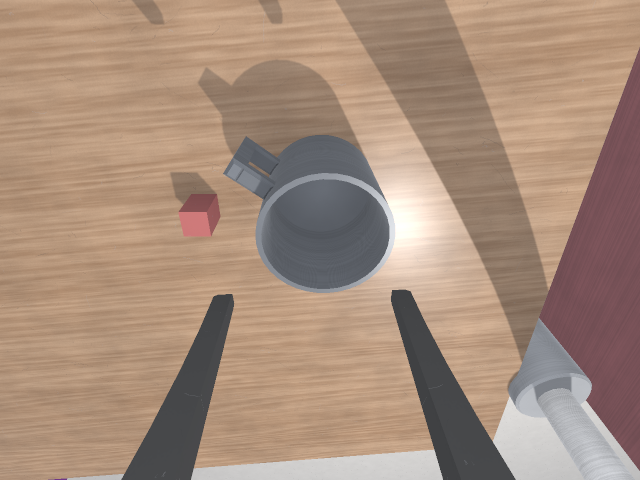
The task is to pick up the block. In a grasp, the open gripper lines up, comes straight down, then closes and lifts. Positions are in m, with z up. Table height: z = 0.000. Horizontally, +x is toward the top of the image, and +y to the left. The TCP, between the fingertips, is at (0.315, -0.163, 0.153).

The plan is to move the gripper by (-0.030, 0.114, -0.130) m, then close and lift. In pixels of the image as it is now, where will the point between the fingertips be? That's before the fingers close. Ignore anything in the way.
(162, 214)

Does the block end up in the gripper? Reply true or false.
false

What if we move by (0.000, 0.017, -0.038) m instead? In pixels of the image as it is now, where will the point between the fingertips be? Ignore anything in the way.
(276, 245)

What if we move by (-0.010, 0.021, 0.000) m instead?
(260, 316)
